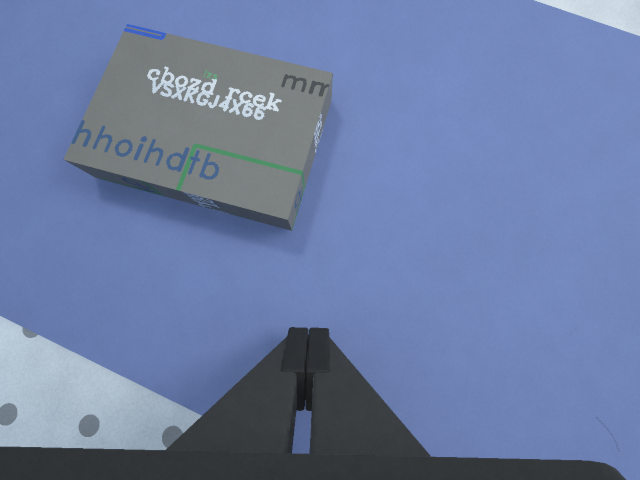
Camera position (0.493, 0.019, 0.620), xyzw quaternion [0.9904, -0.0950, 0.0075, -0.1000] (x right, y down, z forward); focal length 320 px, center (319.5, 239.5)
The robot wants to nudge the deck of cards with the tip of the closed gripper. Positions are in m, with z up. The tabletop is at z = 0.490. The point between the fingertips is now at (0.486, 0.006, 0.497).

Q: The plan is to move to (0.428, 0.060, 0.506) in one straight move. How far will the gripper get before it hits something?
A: All the way
